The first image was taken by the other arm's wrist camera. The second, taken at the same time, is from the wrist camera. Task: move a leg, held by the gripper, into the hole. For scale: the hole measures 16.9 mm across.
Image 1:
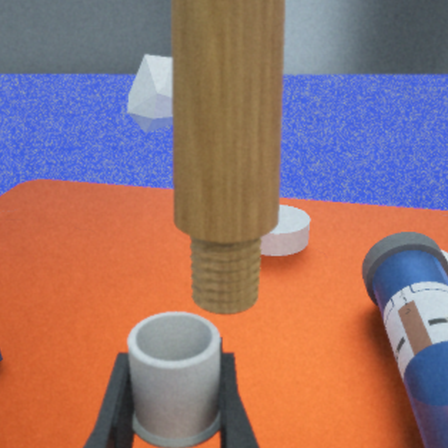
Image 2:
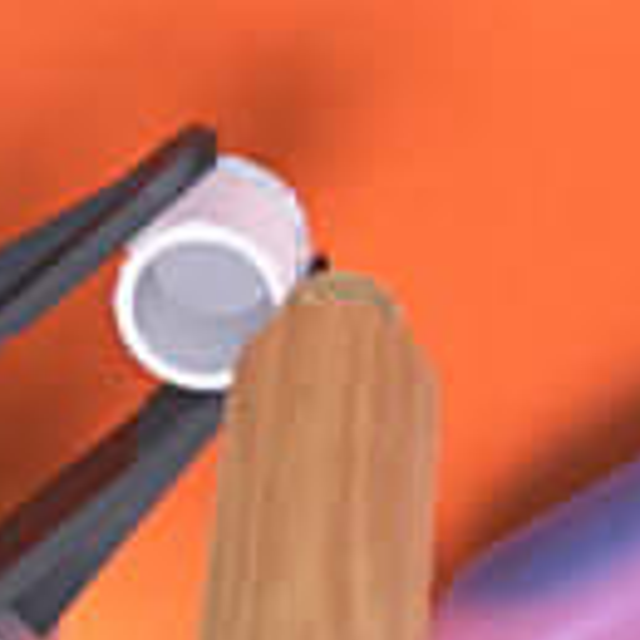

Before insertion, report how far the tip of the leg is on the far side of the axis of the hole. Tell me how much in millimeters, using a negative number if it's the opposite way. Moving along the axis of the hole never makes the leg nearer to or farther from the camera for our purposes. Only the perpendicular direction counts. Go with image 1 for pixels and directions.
+11.1

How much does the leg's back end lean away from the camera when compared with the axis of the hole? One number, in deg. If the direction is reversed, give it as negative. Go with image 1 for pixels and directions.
0

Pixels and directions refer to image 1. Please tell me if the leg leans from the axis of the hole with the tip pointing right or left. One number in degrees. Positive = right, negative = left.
0
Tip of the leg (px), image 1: [225, 297]
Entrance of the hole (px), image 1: [174, 336]
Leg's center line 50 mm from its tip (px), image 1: [227, 68]
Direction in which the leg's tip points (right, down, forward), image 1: [0.01, 0.83, 0.55]
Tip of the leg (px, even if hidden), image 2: [340, 332]
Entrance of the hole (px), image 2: [202, 308]
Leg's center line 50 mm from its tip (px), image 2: [322, 530]
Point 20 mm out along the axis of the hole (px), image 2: [186, 375]
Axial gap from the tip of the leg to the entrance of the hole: 3.0 mm
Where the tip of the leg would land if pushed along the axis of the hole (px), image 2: [340, 322]
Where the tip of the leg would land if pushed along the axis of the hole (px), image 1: [225, 307]
